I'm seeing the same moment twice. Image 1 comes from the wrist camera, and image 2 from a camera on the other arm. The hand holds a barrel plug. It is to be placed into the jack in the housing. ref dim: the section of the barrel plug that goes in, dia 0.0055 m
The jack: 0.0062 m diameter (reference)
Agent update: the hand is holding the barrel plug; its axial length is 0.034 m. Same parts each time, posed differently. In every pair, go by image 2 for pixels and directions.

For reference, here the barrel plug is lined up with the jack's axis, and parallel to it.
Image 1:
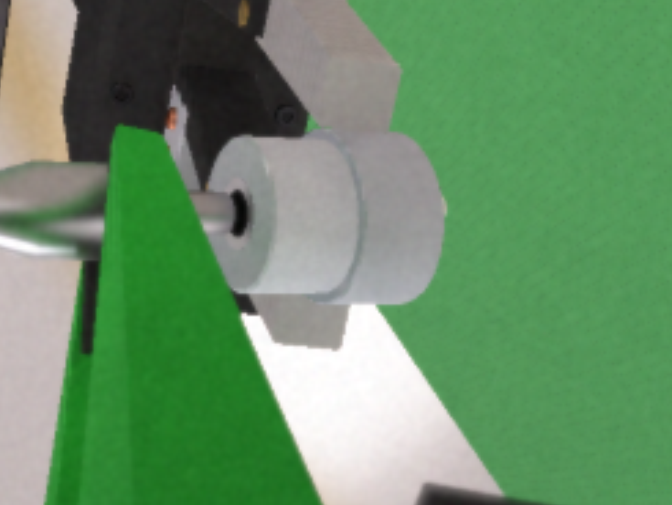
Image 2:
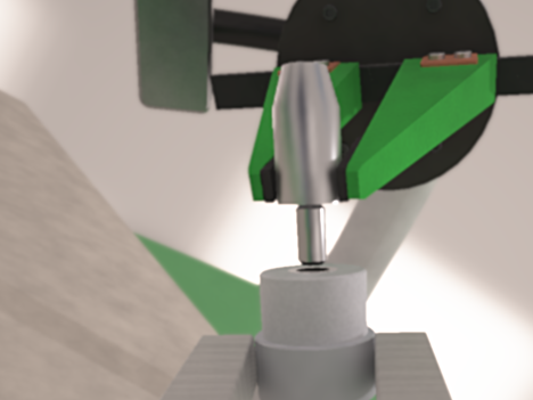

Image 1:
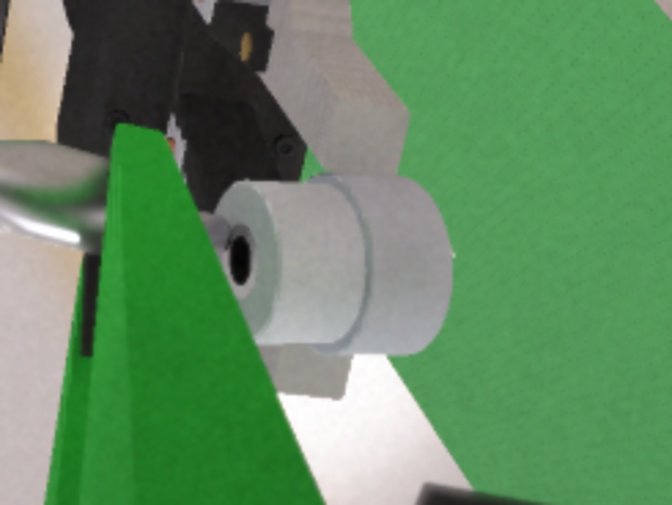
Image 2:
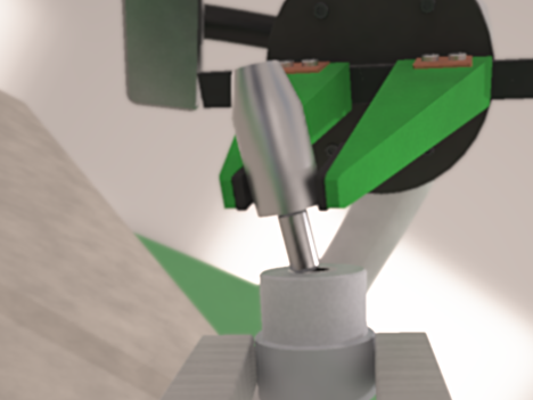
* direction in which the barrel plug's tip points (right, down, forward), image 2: [0.21, 0.93, 0.30]

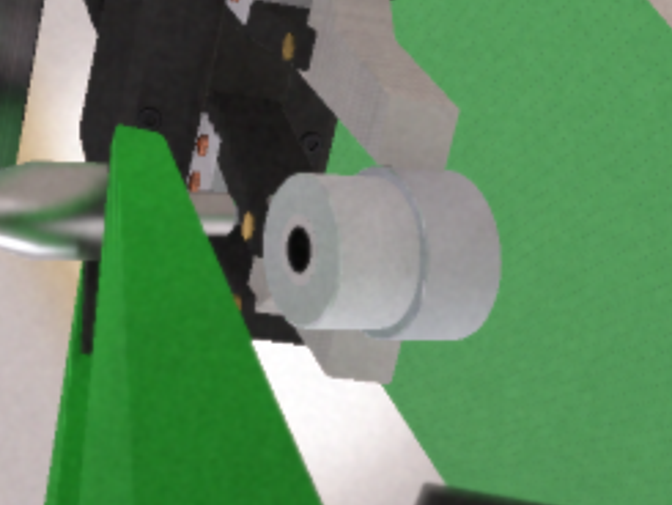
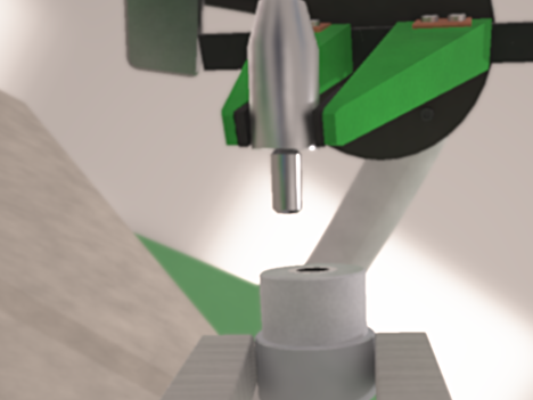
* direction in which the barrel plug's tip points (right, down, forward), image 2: [-0.01, 0.97, 0.24]

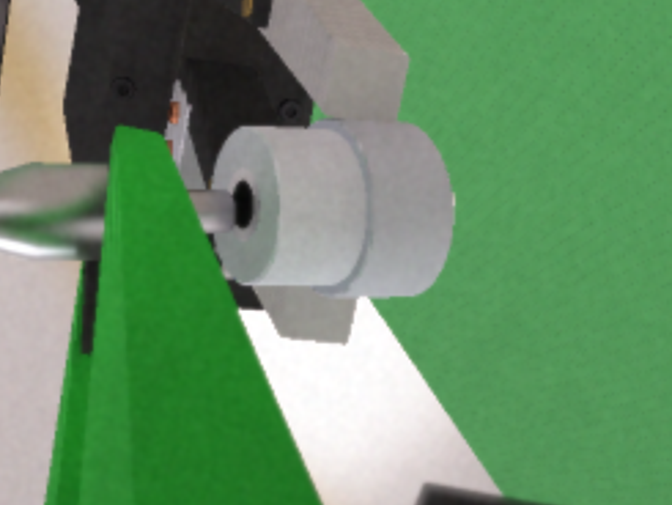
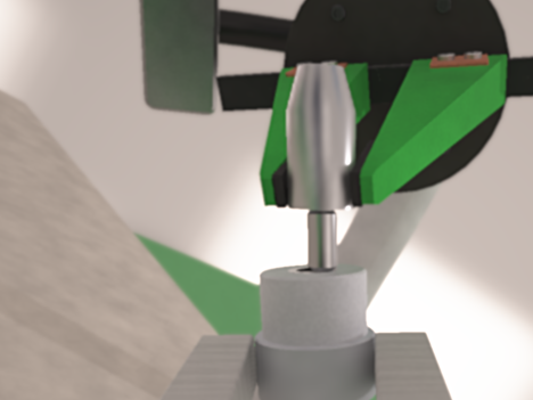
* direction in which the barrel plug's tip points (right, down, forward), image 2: [-0.01, 0.97, 0.24]
